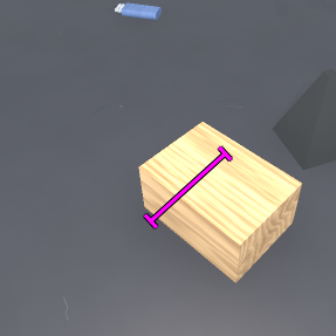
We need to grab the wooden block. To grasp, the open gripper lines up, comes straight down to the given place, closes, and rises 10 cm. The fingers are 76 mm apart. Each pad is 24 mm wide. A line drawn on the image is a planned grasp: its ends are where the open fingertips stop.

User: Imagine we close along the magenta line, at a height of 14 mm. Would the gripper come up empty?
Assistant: No
